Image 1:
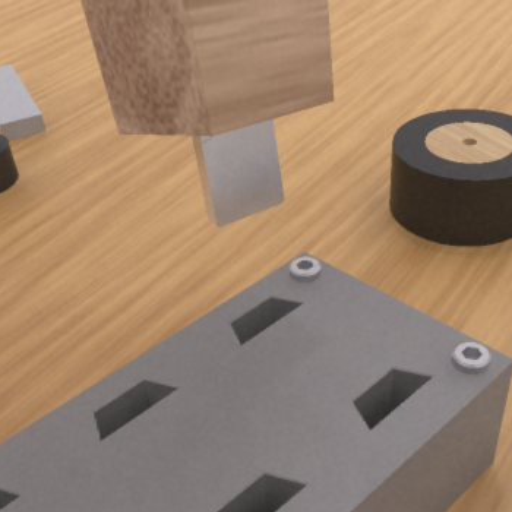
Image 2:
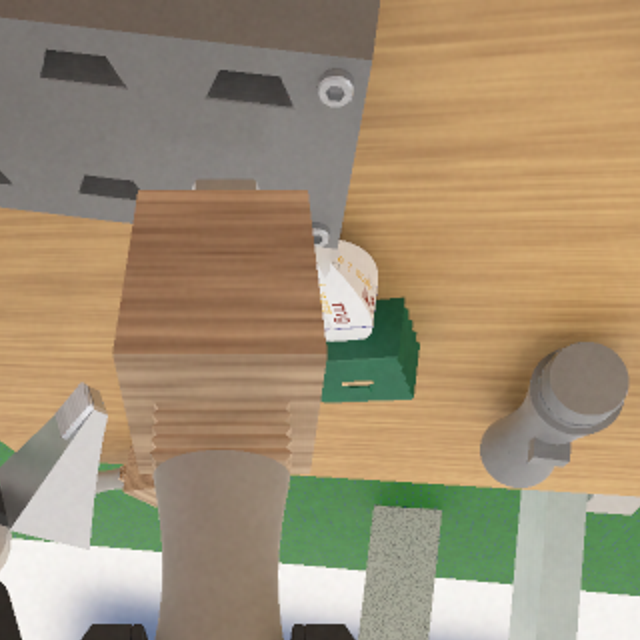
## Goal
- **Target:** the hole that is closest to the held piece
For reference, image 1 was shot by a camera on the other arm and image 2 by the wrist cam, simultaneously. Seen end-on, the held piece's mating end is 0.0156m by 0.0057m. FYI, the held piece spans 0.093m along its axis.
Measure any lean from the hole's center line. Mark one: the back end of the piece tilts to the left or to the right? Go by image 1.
left
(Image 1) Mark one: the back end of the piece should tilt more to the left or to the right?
right
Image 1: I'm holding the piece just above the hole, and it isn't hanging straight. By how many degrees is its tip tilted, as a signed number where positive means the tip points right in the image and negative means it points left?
4°
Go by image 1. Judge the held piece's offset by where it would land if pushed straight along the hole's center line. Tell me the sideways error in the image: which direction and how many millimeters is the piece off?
Left, 1.7 mm
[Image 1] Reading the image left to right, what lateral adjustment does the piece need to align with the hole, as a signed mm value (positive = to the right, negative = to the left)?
+1.7 mm
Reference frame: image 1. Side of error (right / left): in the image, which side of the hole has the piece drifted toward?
Left
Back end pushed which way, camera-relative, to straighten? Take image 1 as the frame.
Toward the camera.
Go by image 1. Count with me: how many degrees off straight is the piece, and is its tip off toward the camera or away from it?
17 degrees, toward the camera.
